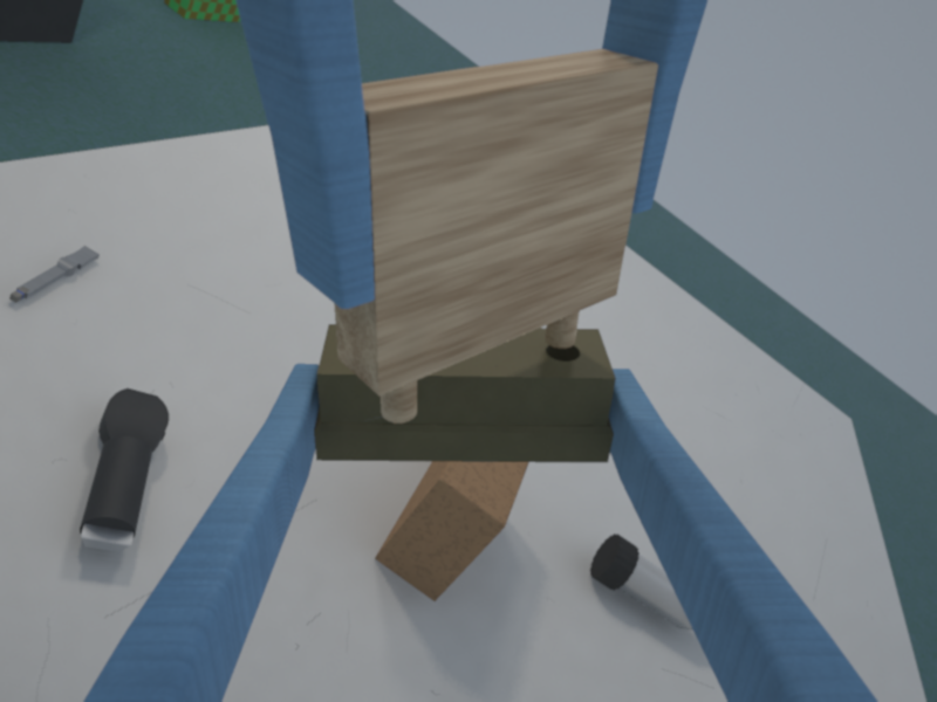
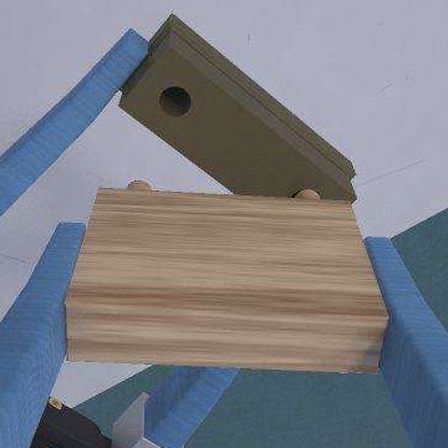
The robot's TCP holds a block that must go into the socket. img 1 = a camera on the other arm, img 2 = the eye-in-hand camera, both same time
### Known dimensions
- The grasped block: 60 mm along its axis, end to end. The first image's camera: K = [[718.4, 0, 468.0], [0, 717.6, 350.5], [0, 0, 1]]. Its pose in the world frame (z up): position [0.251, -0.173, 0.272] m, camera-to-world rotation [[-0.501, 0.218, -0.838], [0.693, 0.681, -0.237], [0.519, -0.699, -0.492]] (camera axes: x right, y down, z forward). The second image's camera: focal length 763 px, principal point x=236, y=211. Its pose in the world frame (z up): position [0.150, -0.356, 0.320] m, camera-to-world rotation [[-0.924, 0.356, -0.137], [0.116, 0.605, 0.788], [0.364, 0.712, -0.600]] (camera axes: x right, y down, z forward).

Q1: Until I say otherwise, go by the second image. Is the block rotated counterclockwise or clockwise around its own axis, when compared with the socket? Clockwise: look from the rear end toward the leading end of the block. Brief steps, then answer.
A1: Across its leading end, its midline runs from x=126, y=190 to x=319, y=200
Matched to the socket, that would run from x=146, y=137 to x=294, y=248
So it's rolled about 37° counterclockwise
Answer: counterclockwise
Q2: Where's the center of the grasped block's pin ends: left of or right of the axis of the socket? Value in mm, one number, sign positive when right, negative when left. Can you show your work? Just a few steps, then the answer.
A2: Leading end at x=223, y=195, socket at x=242, y=154
Gap along the axis ≈ 1.5 mm
Pushed straight in, it lands at x=223, y=193
Its miss has a component of 20.9 px left
Scale that way ≈ 3.88 px/mm
Offset = 20.9 / 3.88 = 5.4 mm
Answer: -5.4
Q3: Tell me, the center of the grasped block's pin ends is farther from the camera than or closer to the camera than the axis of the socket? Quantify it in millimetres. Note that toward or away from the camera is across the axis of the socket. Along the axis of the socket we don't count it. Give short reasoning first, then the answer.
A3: The second image: leading end at x=223, y=195, socket at x=242, y=154
The first image: leading end at x=485, y=375, socket at x=466, y=350
Let g be the gap along the axis, d the offset away from the second image's camera, and s the offset to the right in the second image
s ≈ -5.4 mm
In the second image it looks 10.2 mm out along the axis: 0.41 g + 0.91 d + 0.03 s = 10.2
In the first image it looks -5.0 mm out along the axis: 0.83 g - 0.38 d + 0.41 s = -5.0
Solving: g = 1.5 mm, d = 10.7 mm
Answer: 10.7 mm farther
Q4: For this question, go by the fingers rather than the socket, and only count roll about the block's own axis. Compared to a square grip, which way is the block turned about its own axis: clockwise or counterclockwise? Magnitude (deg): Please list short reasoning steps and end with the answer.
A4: Across its leading end, its midline runs from x=126, y=190 to x=319, y=200
Square in the fingers, that would run from x=126, y=190 to x=319, y=200
So it's rolled about 0°
Answer: 0°
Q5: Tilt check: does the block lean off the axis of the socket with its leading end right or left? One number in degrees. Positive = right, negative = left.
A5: 0
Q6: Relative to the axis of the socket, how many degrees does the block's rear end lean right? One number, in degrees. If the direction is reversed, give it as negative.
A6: 0
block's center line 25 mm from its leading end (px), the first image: x=492, y=268
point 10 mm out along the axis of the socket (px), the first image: x=468, y=311
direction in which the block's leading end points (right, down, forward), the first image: [-0.04, 0.83, 0.56]
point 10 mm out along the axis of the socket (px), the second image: x=243, y=171
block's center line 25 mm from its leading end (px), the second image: x=224, y=245
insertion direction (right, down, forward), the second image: [-0.03, -0.47, 0.88]
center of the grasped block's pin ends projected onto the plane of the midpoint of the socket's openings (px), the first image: x=485, y=380
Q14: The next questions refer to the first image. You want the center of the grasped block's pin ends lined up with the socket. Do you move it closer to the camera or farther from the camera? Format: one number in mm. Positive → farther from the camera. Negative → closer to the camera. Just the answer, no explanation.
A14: 11.2
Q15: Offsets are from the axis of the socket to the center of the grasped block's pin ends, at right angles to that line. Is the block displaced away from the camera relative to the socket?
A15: No
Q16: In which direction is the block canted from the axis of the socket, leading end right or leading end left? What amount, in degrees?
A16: 0°
